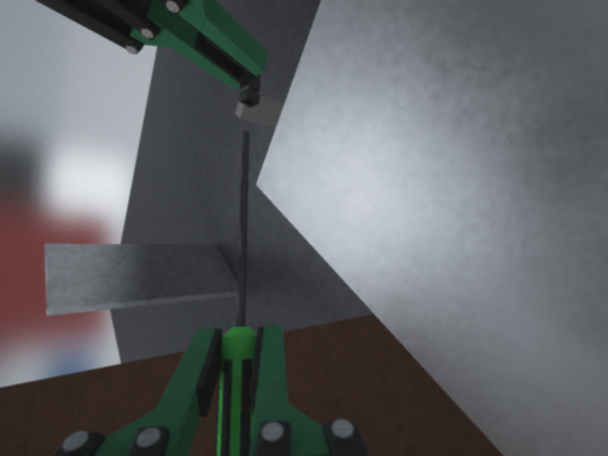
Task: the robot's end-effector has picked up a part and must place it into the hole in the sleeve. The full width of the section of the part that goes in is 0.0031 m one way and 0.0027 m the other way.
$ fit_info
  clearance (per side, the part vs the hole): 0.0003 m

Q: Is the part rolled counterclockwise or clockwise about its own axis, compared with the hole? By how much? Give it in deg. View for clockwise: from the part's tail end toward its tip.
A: Can't tell exactly from this view: probably between 29° clockwise and 33° counterclockwise. A closer look or another angle would help.

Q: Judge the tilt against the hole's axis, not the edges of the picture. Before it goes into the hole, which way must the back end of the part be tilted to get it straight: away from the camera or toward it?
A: The back end must be tilted 11° away from the camera.

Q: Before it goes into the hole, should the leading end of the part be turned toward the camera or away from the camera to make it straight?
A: toward

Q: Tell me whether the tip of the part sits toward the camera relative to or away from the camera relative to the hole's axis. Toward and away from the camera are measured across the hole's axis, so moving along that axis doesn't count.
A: toward

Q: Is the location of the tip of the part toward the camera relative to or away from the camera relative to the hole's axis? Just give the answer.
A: toward

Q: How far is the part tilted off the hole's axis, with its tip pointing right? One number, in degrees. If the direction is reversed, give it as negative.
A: -1
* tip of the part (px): (245, 132)
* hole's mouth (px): (249, 102)
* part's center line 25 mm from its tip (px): (244, 186)
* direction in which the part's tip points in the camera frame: [-0.04, -0.94, 0.34]
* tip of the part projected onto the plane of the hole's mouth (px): (247, 86)
